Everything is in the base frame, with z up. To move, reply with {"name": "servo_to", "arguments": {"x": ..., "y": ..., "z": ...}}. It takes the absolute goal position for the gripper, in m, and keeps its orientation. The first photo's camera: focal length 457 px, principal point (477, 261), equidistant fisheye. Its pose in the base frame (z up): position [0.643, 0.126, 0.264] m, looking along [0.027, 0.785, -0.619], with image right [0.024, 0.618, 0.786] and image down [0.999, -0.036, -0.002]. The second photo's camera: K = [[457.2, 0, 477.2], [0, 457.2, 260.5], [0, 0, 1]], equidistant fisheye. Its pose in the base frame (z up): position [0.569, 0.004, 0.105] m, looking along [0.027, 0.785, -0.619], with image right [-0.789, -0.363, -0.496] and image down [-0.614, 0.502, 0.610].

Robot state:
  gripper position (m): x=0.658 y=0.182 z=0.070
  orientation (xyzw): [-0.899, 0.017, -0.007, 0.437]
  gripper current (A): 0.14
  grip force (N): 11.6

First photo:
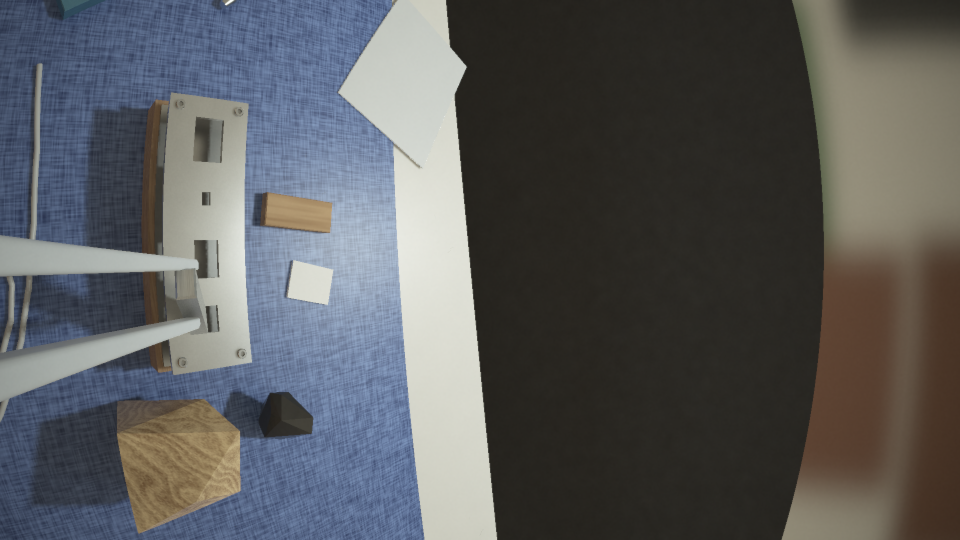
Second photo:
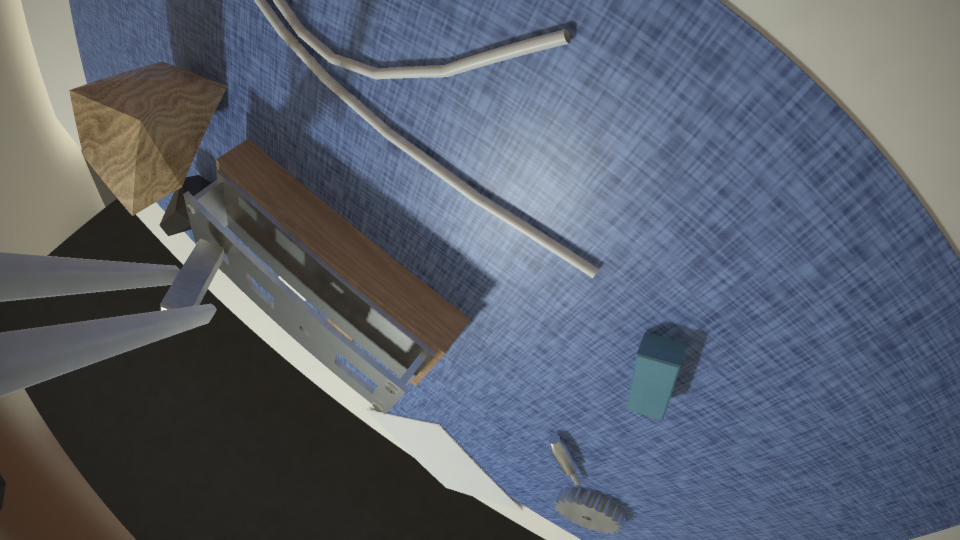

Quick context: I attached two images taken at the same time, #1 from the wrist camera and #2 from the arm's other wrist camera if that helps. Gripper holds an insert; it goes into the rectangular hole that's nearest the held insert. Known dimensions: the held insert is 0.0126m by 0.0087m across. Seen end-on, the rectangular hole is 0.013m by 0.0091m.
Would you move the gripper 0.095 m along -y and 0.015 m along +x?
{"name": "servo_to", "arguments": {"x": 0.673, "y": 0.087, "z": 0.070}}
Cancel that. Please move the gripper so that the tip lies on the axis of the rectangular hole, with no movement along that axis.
{"name": "servo_to", "arguments": {"x": 0.658, "y": 0.189, "z": 0.070}}
